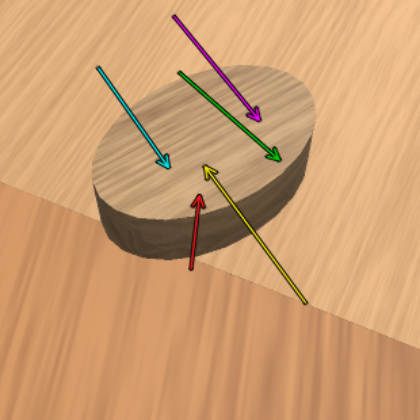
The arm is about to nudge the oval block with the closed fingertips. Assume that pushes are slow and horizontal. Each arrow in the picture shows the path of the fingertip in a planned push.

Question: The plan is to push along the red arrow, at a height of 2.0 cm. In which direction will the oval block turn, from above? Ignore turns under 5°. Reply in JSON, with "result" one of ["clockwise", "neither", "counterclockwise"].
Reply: {"result": "neither"}
